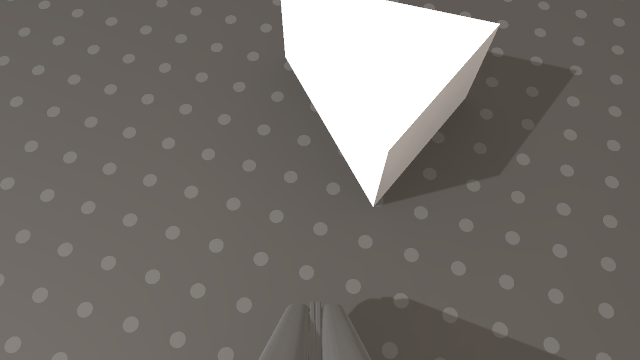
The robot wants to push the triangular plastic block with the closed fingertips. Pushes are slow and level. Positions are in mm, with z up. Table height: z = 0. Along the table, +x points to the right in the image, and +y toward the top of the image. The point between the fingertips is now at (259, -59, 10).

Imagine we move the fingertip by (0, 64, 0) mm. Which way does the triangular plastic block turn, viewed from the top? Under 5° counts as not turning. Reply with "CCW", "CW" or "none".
CW
